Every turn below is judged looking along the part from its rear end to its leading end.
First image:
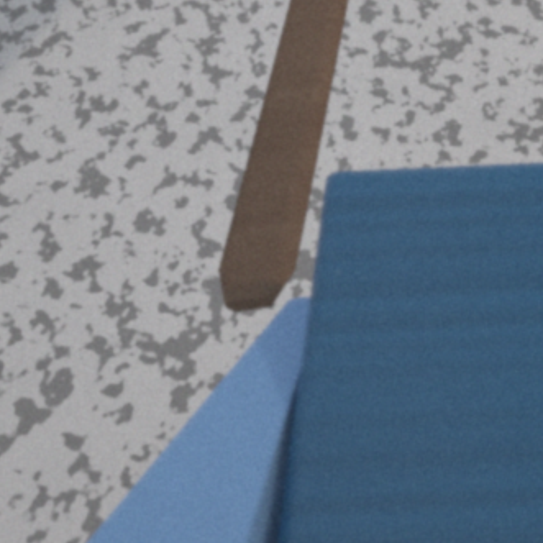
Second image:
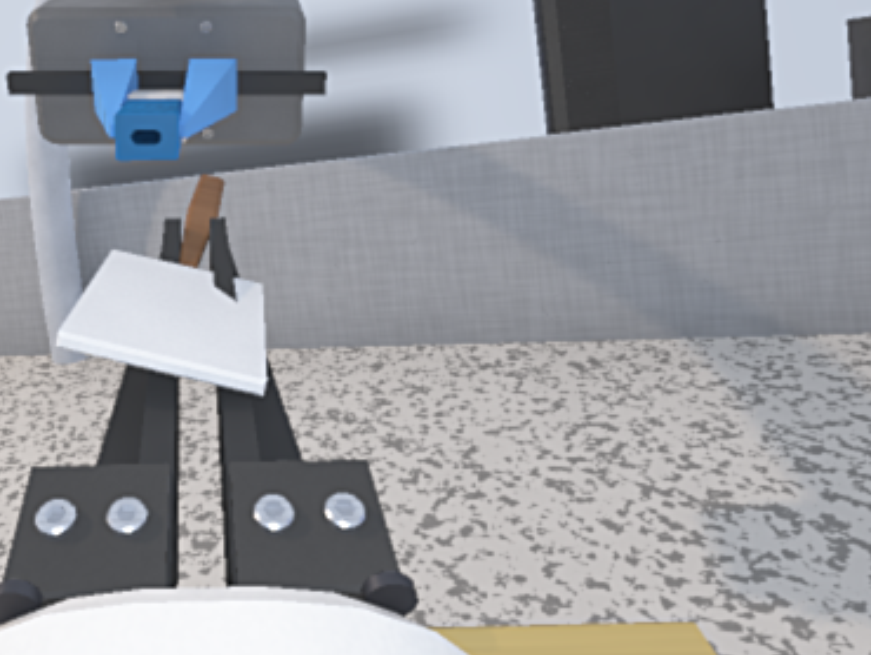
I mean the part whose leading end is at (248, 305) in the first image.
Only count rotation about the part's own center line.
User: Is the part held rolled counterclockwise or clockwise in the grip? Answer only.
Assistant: Clockwise

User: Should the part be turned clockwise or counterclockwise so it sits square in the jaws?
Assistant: Counterclockwise
